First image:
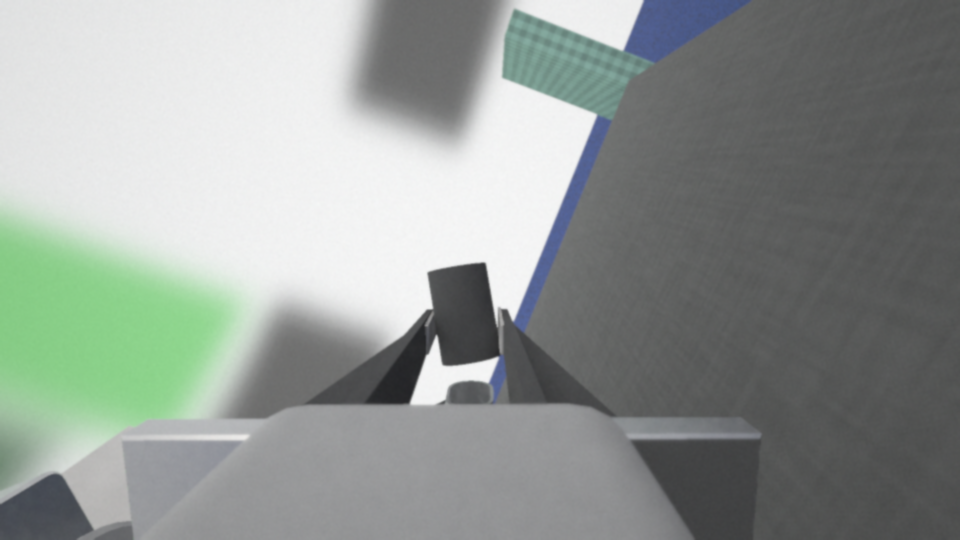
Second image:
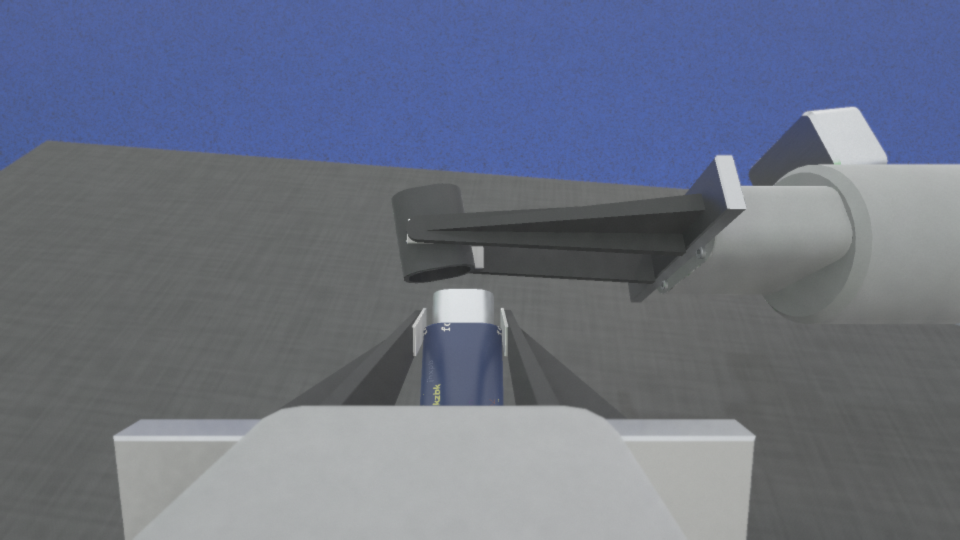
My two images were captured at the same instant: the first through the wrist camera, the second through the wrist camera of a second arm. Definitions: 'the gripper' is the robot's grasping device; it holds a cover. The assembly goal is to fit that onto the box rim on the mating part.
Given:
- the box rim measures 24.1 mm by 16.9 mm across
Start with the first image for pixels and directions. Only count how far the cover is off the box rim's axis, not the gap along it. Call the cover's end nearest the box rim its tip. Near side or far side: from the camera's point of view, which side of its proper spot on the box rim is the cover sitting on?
Far side
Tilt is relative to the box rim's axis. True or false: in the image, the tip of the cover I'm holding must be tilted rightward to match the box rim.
False
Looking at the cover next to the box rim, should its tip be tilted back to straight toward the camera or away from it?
Its tip should be tilted back away from the camera.
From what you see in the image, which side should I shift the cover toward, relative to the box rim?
The left
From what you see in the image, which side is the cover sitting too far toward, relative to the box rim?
The right
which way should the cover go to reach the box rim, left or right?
left
